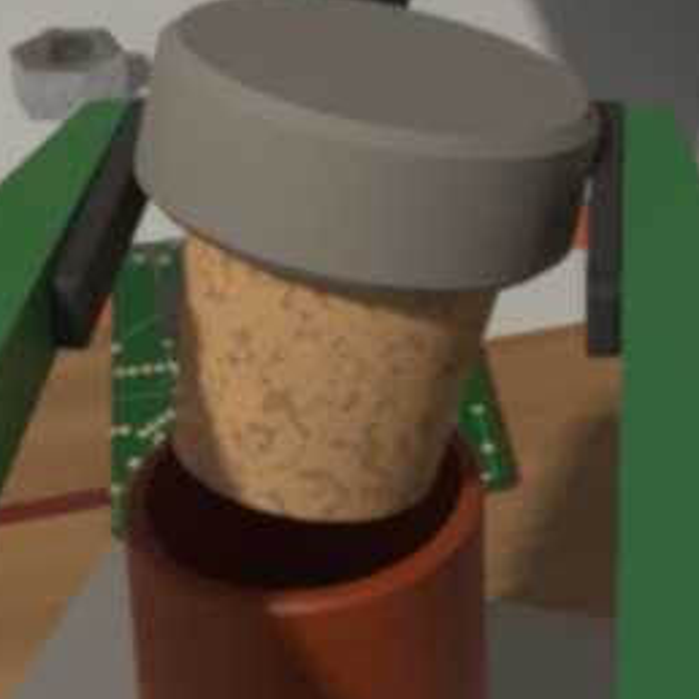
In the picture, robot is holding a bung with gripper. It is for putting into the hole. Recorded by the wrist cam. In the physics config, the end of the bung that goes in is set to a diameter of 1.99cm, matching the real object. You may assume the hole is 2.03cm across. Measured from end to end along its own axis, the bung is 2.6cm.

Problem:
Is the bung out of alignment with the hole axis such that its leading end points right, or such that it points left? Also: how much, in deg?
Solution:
left, 13°
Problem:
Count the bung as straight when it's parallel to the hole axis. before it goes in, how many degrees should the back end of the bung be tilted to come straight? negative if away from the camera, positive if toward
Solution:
+9°
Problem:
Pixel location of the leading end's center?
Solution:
(304, 451)
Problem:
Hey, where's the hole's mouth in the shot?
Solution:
(304, 484)
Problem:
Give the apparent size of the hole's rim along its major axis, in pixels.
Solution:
320 px
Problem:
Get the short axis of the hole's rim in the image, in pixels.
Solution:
199 px
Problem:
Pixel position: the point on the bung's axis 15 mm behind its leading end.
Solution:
(350, 229)
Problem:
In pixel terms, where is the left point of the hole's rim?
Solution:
(143, 499)
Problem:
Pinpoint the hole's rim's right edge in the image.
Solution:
(462, 469)
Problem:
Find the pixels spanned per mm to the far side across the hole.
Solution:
9.8
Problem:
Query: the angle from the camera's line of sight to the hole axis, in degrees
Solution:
53°
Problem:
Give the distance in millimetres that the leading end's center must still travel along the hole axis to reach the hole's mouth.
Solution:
2 mm
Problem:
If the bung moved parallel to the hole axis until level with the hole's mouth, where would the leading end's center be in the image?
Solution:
(306, 484)
